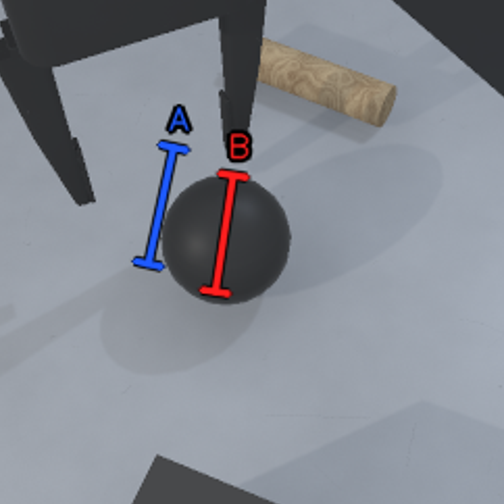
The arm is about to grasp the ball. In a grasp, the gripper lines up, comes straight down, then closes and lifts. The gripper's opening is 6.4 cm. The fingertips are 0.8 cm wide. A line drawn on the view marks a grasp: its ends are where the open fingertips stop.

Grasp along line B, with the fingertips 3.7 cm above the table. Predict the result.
It's held firmly, and lifts cleanly.
